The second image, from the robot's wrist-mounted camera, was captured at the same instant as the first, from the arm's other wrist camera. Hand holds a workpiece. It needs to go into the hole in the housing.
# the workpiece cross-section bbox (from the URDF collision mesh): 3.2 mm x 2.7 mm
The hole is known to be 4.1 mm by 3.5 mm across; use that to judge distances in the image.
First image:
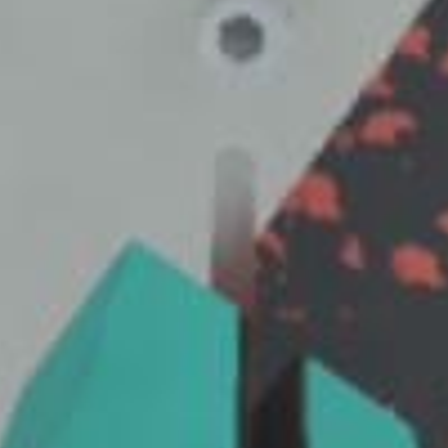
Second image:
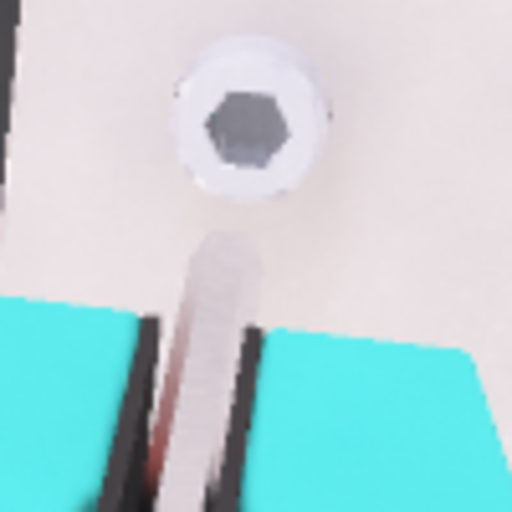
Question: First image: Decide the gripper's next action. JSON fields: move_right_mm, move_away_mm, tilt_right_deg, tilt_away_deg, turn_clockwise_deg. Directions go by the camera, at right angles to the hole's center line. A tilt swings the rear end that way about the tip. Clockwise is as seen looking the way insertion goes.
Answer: {"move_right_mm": 0.2, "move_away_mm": 0.1, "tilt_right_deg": 0, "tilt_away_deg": 0, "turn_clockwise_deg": 0}
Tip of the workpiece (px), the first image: (234, 166)
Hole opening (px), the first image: (241, 38)
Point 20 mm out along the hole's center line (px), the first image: (237, 160)
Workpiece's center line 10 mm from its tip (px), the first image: (232, 240)
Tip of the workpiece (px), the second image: (227, 261)
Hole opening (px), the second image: (247, 130)
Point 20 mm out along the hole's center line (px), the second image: (223, 254)
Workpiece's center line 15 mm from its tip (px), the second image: (205, 376)
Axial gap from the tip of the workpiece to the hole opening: 21.0 mm
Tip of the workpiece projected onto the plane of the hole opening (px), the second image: (251, 130)
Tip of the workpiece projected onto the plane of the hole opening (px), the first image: (239, 37)
